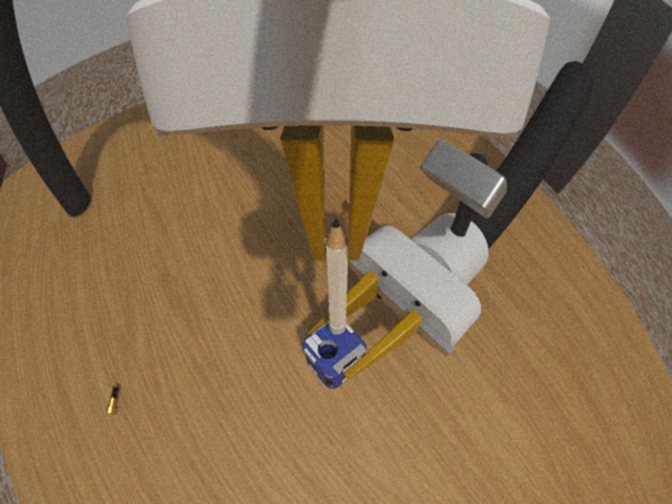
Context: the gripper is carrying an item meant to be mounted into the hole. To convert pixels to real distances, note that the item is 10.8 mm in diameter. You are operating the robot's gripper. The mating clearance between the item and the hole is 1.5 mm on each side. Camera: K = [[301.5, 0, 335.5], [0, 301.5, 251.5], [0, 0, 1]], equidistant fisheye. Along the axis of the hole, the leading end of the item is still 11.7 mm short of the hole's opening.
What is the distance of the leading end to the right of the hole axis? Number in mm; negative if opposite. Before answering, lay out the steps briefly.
Leading end at (337, 327), hole at (327, 349)
Gap along the axis ≈ 11.7 mm
Pushed straight in, it lands at (337, 334)
Its miss has a component of 10.1 px right
Scale that way ≈ 1.48 px/mm
Offset = 10.1 / 1.48 = 6.8 mm
So: 6.8
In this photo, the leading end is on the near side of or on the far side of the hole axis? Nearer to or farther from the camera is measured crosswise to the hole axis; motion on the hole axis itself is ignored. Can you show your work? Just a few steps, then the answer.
Leading end at (337, 327), hole at (327, 349)
Gap along the axis ≈ 11.7 mm
Pushed straight in, it lands at (337, 334)
Its miss has a component of 15.1 px to the far side
Scale that way ≈ 1.36 px/mm
Offset = 15.1 / 1.36 = 11.1 mm
So: Far side
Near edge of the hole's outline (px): (327, 359)
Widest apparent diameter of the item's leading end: 13 px
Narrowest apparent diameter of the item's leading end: 12 px
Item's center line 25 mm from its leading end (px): (337, 309)
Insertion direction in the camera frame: [0.00, 0.62, 0.78]
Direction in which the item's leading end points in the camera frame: [0.01, 0.64, 0.77]
